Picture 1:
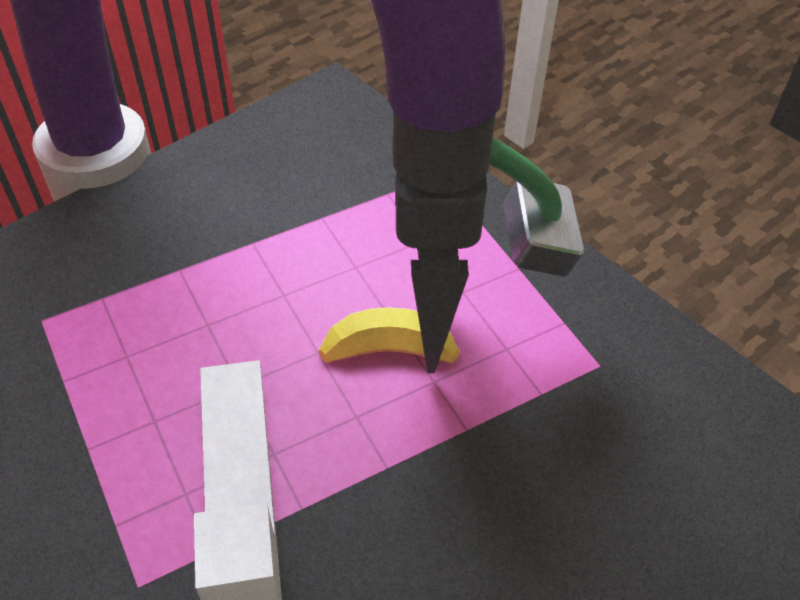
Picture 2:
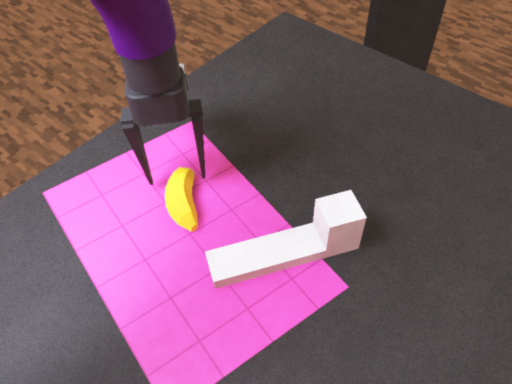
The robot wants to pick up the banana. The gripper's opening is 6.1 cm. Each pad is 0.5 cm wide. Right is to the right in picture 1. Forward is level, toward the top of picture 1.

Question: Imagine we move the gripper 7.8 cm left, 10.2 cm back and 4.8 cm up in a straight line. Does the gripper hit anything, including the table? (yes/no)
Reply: yes
